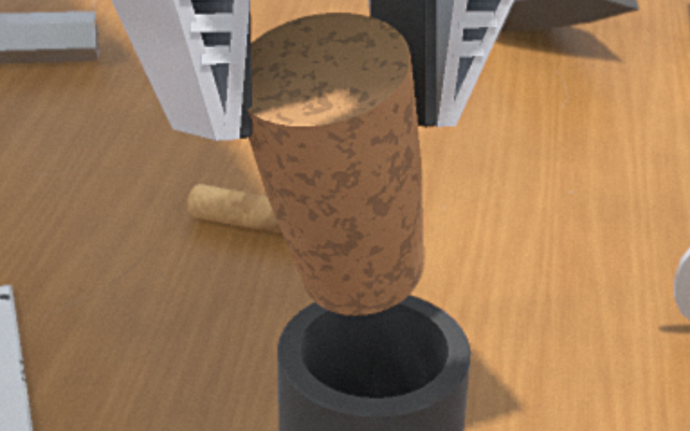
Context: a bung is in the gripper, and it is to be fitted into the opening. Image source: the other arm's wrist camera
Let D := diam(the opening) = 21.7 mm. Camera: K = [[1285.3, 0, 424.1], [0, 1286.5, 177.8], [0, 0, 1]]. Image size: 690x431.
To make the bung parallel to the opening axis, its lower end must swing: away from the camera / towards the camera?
Towards
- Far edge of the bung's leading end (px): [363, 224]
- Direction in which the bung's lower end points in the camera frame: [0.11, 0.72, 0.68]
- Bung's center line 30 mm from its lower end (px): [329, 107]
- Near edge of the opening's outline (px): [373, 398]
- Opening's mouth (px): [374, 347]

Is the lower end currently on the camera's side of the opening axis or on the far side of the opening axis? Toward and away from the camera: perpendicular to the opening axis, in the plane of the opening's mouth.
Far side

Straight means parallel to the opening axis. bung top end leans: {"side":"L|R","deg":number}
{"side":"L","deg":9}

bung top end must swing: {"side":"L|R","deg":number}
{"side":"R","deg":9}
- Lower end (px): [363, 268]
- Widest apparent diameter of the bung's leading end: 122 px
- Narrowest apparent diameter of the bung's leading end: 89 px
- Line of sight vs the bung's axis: 44 degrees
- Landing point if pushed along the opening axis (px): [361, 337]
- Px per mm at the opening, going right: 6.9
